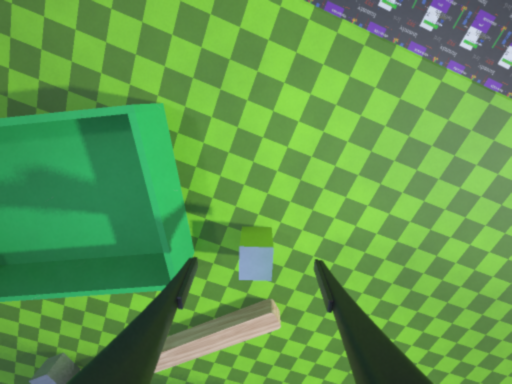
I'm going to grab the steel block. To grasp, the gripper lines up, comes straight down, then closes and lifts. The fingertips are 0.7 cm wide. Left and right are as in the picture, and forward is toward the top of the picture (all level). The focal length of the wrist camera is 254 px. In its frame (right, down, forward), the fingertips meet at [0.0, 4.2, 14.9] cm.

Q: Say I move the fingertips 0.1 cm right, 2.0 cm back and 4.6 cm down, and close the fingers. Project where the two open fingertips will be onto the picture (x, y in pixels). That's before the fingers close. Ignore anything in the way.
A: [214, 248] and [300, 249]

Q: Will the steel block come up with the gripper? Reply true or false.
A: true

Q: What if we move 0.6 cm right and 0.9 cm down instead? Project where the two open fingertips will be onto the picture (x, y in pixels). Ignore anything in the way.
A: [210, 252] and [320, 255]

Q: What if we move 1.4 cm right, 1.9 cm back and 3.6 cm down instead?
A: [229, 254] and [320, 255]

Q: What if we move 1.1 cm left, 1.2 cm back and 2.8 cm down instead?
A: [192, 252] and [288, 254]

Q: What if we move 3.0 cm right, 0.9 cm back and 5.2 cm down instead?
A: [251, 231] and [337, 233]
